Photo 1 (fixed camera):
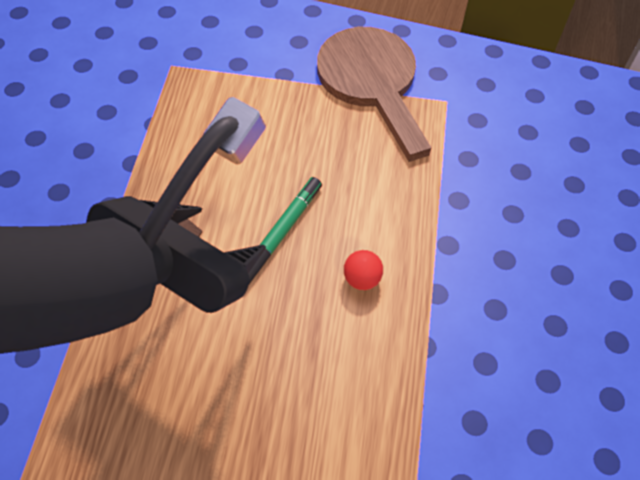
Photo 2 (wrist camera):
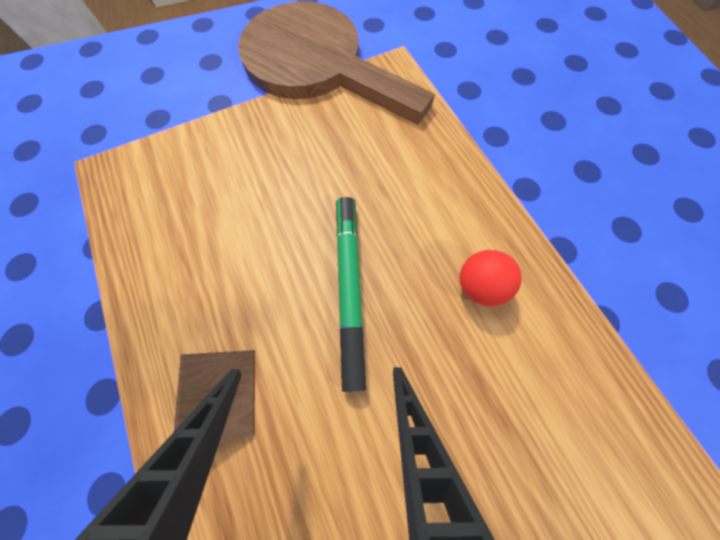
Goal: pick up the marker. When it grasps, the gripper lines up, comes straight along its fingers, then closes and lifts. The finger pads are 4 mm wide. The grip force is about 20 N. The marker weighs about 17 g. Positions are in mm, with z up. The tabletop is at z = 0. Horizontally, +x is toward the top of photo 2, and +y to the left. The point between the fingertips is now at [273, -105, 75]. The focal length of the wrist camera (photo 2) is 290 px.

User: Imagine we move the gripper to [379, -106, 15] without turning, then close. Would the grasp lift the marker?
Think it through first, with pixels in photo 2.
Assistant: Open fingertips: [291, 222] and [381, 221]
Their height above the table: 15 mm
Way in: clear.
The fingers overlap it by 3 mm from their tips.
They meet a corner or a slope.
That's too steep for friction to hold.
Answer: No.

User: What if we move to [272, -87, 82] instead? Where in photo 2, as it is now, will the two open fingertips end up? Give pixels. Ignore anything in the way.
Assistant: [192, 376] and [352, 374]

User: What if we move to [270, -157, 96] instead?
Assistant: [356, 382] and [539, 380]

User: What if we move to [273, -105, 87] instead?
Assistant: [228, 372] and [395, 371]

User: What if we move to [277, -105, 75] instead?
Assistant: [241, 364] and [392, 362]

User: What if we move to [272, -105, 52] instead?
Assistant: [257, 374] and [388, 373]

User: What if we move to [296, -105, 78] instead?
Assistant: [243, 320] and [391, 318]

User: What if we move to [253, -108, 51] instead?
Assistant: [260, 413] and [395, 412]
